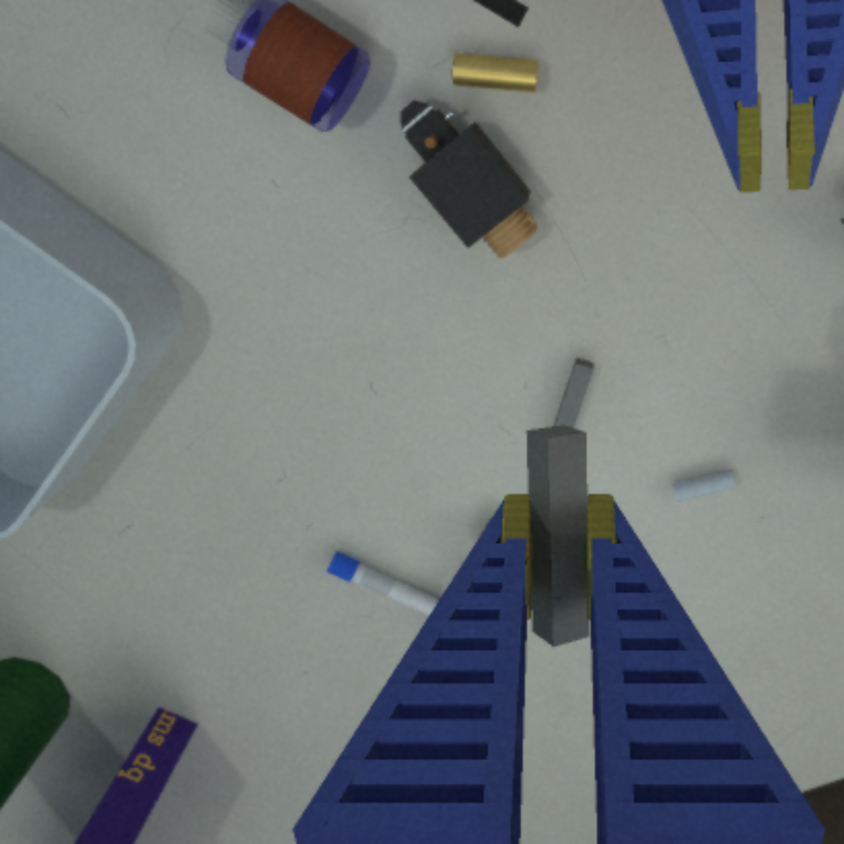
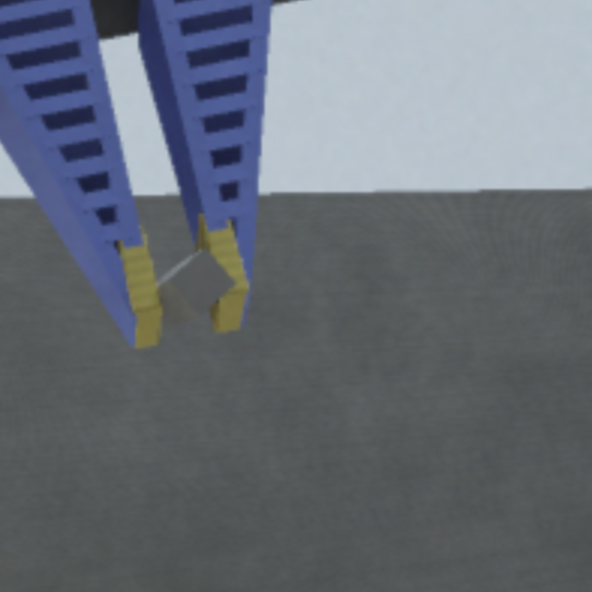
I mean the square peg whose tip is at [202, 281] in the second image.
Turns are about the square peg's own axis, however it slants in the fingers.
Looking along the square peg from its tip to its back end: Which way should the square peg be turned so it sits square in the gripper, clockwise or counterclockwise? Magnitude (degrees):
clockwise, 31°
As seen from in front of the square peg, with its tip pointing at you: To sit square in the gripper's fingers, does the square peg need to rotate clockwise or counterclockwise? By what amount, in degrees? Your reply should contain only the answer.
clockwise, 31°
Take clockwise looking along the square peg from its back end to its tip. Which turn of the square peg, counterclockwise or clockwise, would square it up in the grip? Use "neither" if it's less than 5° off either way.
counterclockwise
